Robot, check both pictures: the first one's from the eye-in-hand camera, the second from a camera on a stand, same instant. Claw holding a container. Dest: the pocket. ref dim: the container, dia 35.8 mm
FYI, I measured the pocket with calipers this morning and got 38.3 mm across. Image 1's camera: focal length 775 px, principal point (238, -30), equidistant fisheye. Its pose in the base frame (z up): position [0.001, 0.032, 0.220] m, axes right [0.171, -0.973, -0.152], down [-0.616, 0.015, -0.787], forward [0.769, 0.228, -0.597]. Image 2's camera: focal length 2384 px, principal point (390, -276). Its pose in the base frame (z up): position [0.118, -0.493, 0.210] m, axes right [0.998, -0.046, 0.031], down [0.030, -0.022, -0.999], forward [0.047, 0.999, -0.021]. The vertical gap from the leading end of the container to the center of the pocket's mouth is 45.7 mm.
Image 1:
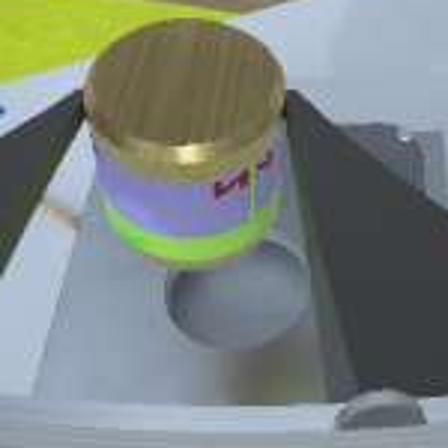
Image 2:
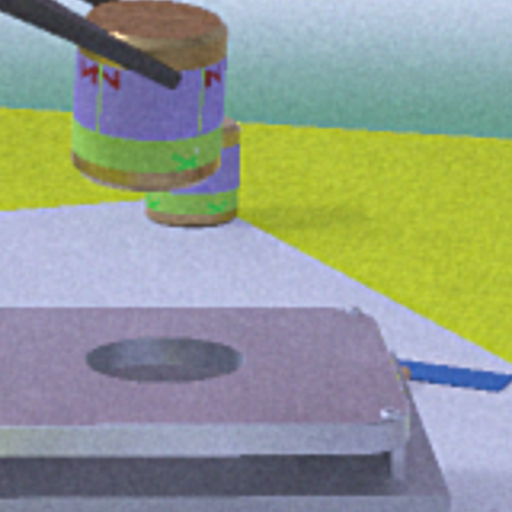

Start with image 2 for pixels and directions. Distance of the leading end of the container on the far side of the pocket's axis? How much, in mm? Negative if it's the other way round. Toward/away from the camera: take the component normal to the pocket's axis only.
1.3
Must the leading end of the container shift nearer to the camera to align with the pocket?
Yes
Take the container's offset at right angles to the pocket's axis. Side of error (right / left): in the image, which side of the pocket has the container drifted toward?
Left
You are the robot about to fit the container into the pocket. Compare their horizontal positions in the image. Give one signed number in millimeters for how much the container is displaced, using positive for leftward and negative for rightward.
+6.0 mm
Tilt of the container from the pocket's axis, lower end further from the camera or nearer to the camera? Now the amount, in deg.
Further, 9 deg
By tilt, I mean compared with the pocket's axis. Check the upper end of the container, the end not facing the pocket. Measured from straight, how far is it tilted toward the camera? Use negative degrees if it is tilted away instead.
9°
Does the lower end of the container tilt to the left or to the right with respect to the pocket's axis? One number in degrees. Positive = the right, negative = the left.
-2
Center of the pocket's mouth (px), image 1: (236, 284)
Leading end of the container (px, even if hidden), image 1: (192, 202)
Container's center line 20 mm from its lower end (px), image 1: (187, 141)
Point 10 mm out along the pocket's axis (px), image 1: (230, 265)
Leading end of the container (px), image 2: (145, 168)
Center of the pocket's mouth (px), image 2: (165, 359)
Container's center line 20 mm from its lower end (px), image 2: (149, 88)
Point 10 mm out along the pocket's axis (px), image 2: (166, 317)
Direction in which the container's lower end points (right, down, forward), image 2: [-0.07, 0.98, 0.17]
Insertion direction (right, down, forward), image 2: [-0.03, 1.00, 0.02]
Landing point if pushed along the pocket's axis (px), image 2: (140, 357)
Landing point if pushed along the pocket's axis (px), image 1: (228, 304)
